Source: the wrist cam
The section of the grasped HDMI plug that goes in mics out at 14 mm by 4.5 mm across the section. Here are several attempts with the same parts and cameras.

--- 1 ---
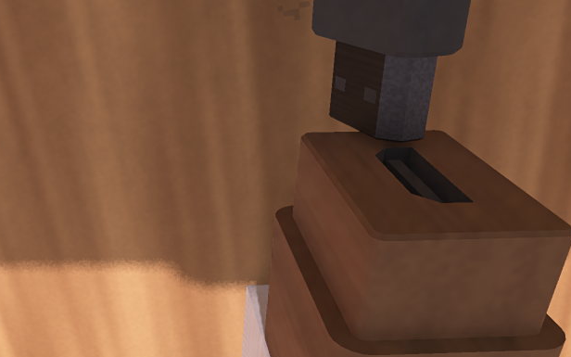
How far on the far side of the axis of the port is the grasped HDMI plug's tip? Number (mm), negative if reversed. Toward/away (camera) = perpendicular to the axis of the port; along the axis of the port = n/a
+12.3
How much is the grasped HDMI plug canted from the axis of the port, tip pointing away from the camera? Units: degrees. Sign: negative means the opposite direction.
-1
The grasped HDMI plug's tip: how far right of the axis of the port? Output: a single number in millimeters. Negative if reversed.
-5.5
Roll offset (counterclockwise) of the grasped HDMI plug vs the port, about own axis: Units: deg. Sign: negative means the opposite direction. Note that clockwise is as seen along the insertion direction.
+14
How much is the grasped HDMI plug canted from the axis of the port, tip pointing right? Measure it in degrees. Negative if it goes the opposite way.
+2
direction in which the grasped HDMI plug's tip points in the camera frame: [0.03, 0.87, 0.49]

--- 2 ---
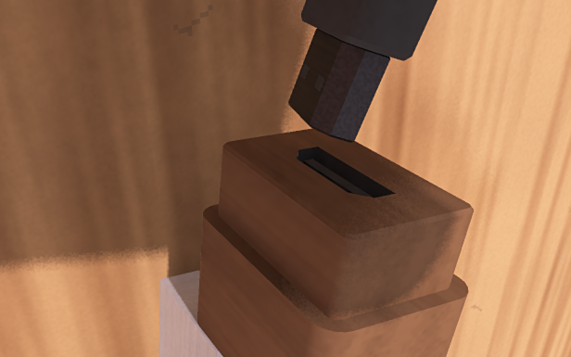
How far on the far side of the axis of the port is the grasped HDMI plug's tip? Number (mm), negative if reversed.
+1.0
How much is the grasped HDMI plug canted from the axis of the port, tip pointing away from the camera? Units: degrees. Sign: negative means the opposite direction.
-10
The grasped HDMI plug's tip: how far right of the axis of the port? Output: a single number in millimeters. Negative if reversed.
-3.3
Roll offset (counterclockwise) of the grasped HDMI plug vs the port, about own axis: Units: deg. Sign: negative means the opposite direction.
-22
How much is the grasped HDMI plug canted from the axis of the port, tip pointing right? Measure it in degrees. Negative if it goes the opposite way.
-13
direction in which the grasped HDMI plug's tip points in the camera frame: [-0.28, 0.85, 0.44]

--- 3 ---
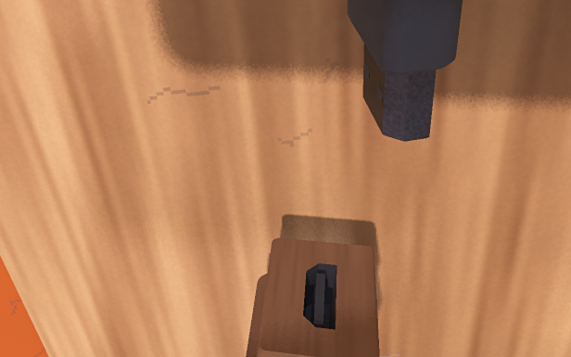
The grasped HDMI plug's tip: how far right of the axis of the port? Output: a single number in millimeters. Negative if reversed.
+4.8
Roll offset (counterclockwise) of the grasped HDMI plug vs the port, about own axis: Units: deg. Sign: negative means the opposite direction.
+11
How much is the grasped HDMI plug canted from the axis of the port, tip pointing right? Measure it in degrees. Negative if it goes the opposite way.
+8
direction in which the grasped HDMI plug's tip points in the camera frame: [0.17, 0.75, 0.64]
